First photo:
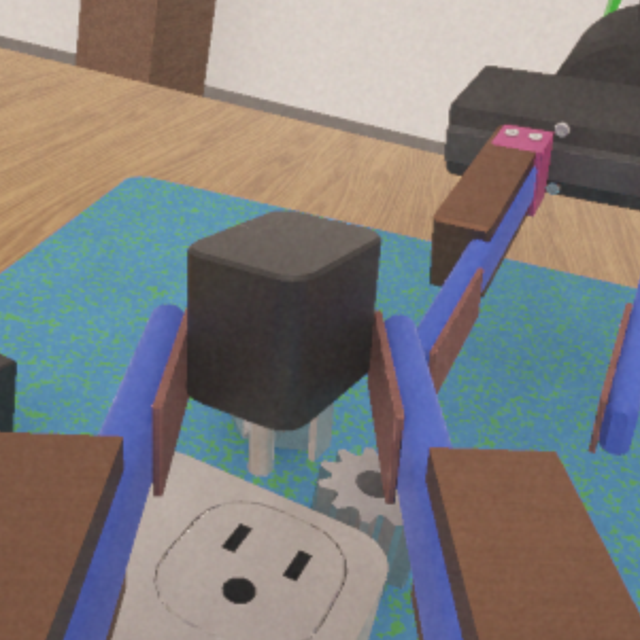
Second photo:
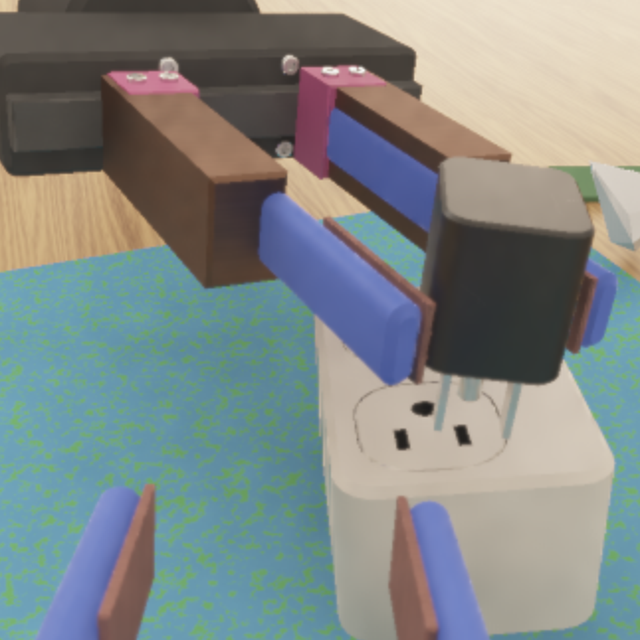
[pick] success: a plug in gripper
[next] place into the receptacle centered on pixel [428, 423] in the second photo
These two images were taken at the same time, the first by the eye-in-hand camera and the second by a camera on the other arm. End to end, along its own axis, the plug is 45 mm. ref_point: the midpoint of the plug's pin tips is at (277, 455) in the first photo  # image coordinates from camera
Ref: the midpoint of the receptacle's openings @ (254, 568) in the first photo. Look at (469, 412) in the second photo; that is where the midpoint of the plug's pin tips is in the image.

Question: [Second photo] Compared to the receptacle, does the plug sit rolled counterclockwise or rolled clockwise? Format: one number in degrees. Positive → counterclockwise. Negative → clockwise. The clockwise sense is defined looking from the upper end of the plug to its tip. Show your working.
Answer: Across its tip, its midline runs from (432, 408) to (506, 417)
Matched to the receptacle, that would run from (433, 411) to (505, 414)
So it's rolled about 8° clockwise
Answer: -8
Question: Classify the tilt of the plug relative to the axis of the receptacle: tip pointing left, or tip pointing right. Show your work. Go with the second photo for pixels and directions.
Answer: Tip at (469, 412)
30 mm back along its center line: (498, 270)
If it were straight, that would be at (475, 270)
The difference has a component of 22.8 px right
At about 5.72 px/mm, that's 22.8 / 5.72 = 4.0 mm
Its upper end leans asin(4.0 / 30) = 8° that way, so its tip points left
Answer: left
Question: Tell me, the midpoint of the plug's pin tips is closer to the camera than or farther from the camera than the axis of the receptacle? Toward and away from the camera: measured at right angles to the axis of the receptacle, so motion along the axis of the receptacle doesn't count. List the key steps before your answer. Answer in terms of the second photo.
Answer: The second photo: tip at (469, 412), receptacle at (428, 423)
The first photo: tip at (277, 455), receptacle at (254, 568)
Let g be the gap along the axis, d the offset away from the second photo's camera, and s the offset to the right in the second photo
s ≈ 8.1 mm
In the second photo it looks 2.2 mm out along the axis: 0.83 g + 0.56 d - 0.01 s = 2.2
In the first photo it looks 20.8 mm out along the axis: 0.72 g - 0.61 d + 0.33 s = 20.8
Solving: g = 12.7 mm, d = -14.7 mm
Answer: closer
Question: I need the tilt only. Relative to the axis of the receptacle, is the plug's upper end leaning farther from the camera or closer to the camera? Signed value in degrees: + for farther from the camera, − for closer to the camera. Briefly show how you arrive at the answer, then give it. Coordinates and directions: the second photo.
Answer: If it were straight, the plug would be seen about 57° from end-on
It's seen about 59° from end-on
Its upper end leans 59 - 57 = 2° farther from the camera, so its tip points closer to the camera
Answer: 2
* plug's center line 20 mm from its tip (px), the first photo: (282, 363)
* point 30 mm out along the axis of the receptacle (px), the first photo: (282, 432)
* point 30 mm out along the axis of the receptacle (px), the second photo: (430, 296)
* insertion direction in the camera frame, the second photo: [0.03, 0.83, 0.55]
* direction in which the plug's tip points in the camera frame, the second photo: [-0.11, 0.83, 0.54]
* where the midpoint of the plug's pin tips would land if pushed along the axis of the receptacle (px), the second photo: (467, 465)
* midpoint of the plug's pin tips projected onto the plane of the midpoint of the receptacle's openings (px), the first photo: (267, 507)
